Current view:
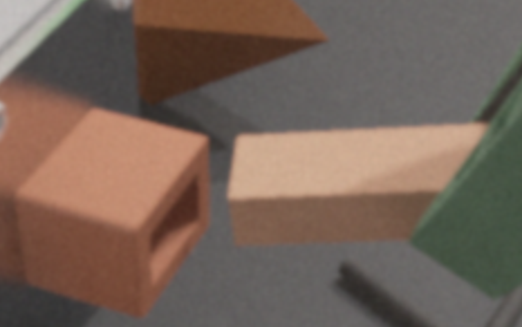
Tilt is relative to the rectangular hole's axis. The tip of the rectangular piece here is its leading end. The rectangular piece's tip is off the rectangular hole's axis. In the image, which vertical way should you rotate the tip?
Up
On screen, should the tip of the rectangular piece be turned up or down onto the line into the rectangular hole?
up
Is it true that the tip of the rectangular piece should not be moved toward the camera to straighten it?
Yes
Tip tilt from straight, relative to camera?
10° toward the camera.
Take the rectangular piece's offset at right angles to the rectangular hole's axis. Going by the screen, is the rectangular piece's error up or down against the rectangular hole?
The error is up on the screen.
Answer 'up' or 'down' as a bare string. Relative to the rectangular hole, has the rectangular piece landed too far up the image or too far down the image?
up
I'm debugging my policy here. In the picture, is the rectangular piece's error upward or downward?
Upward
